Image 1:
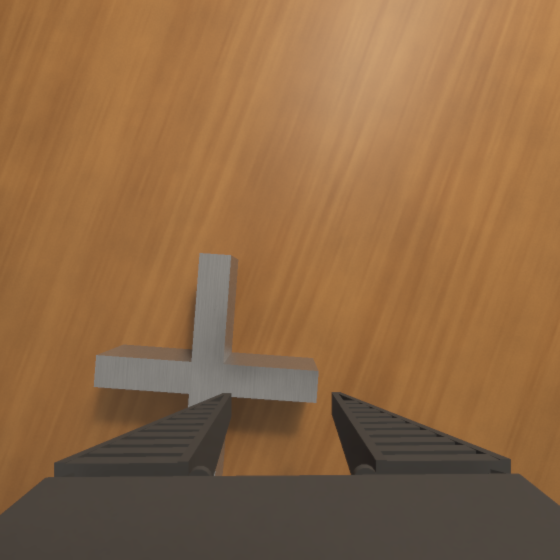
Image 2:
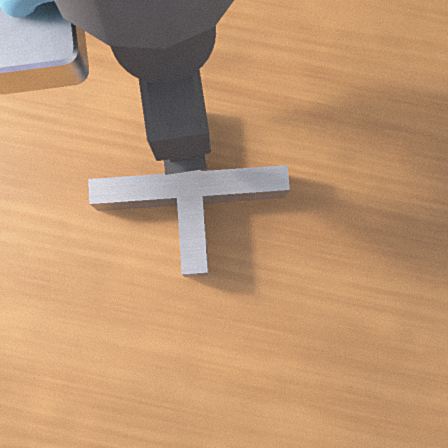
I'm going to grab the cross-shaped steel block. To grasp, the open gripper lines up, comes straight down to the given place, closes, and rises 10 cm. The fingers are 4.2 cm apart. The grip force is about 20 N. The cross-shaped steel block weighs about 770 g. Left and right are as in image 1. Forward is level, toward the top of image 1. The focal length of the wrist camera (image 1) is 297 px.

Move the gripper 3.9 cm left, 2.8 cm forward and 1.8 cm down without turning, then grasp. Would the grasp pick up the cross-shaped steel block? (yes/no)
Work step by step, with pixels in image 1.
Open fingertips: (157, 331) and (244, 330)
Their height above the table: 3.6 cm
Way in: clear.
Between the pads: nothing. They close 1.0 cm short of it.
Answer: no

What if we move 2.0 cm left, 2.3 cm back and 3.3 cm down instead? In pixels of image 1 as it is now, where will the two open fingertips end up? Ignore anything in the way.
(203, 422) and (282, 421)

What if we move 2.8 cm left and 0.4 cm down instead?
(169, 400) and (265, 399)

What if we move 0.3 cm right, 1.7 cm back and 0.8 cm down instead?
(241, 436) and (336, 435)

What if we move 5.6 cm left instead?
(99, 404) and (199, 403)
